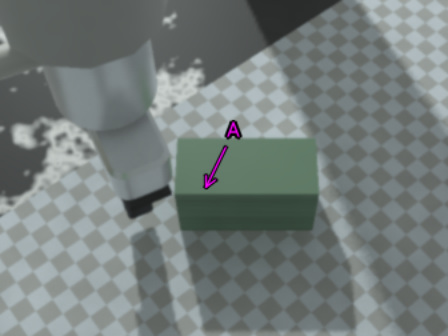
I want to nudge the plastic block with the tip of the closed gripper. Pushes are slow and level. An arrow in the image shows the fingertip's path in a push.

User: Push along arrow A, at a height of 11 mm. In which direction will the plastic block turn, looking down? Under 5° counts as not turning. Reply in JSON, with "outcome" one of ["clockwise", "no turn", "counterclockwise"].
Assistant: {"outcome": "counterclockwise"}
